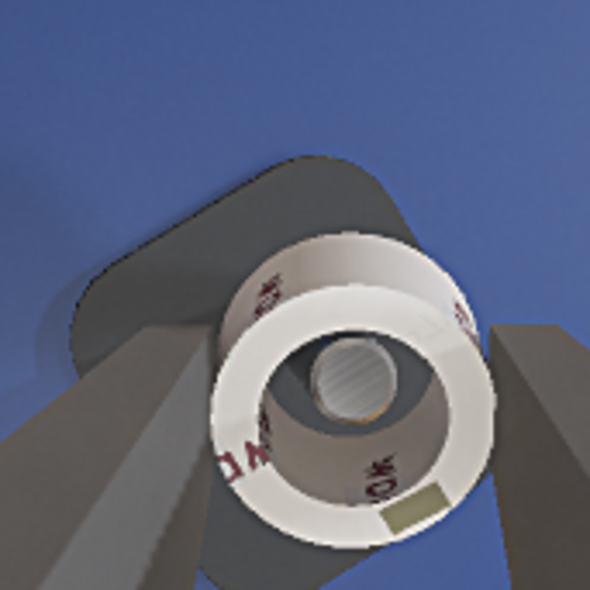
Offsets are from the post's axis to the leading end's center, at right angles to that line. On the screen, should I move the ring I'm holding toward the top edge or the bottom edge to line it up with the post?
bottom
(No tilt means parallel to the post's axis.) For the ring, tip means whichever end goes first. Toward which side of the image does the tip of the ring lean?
Right
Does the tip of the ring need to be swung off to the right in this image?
No.
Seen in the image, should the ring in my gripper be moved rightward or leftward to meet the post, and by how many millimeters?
Rightward, 1.3 mm
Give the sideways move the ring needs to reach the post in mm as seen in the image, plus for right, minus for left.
+1.3 mm
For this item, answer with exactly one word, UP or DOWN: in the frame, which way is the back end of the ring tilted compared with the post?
DOWN
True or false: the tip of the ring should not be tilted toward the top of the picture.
True
